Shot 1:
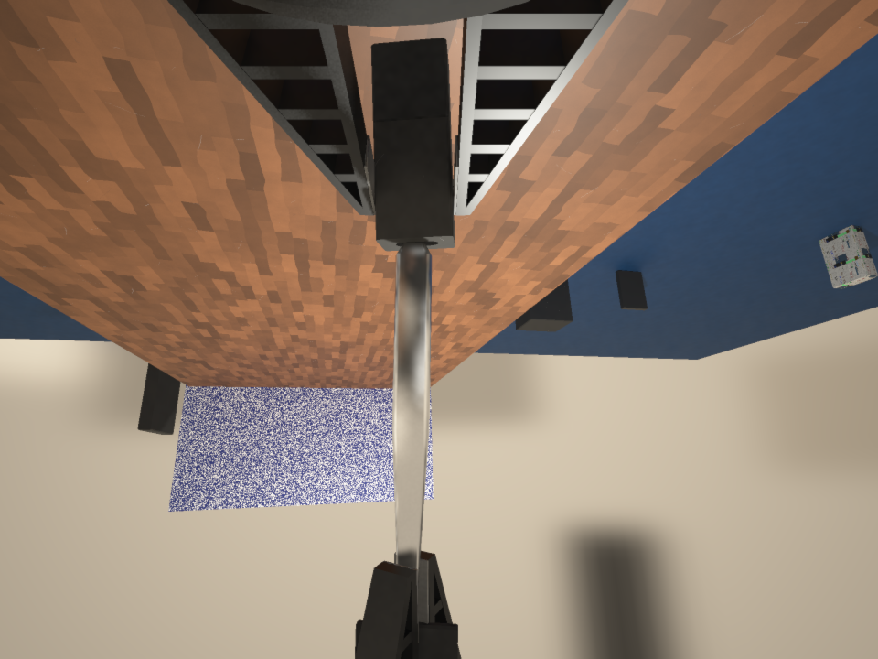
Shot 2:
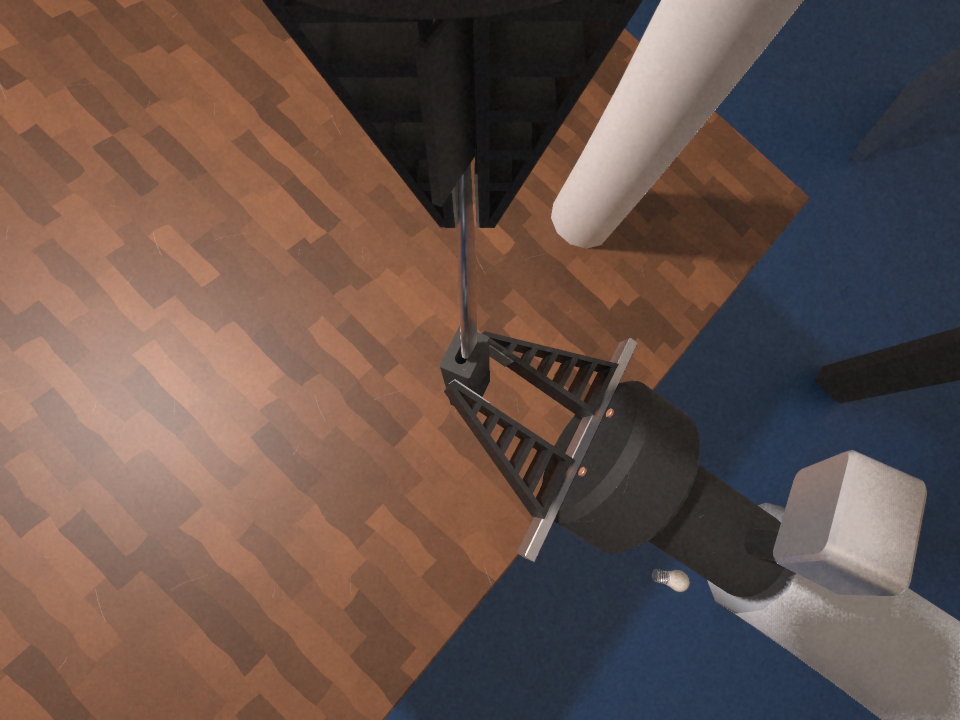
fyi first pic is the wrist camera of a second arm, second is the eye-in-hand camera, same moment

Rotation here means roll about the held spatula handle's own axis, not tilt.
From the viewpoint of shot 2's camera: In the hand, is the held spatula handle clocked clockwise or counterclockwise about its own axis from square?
Clockwise
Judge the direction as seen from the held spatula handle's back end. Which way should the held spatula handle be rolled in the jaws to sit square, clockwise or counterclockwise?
Counterclockwise
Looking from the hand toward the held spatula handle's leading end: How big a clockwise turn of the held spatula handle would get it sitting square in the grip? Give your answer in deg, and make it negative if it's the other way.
-25
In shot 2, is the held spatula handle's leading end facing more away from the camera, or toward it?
Away
